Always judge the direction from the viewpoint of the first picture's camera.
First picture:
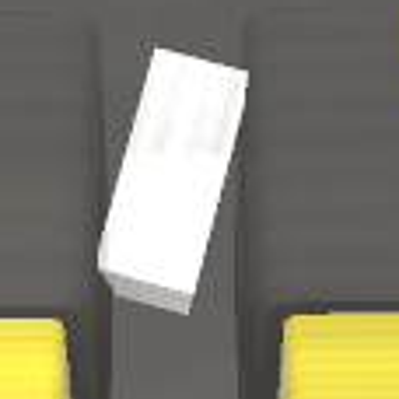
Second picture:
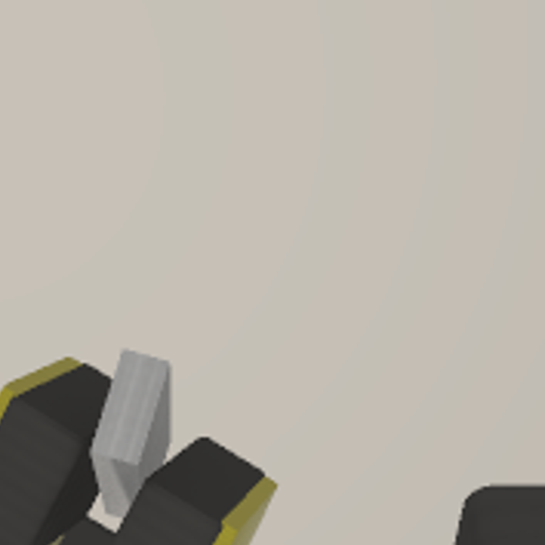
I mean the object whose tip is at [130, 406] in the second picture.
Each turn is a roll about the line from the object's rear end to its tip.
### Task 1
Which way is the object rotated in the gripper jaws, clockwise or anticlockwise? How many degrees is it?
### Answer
Clockwise, 16 deg

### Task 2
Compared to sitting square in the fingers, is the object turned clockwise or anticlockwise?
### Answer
Clockwise

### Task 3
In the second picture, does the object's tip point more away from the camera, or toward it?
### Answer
Toward
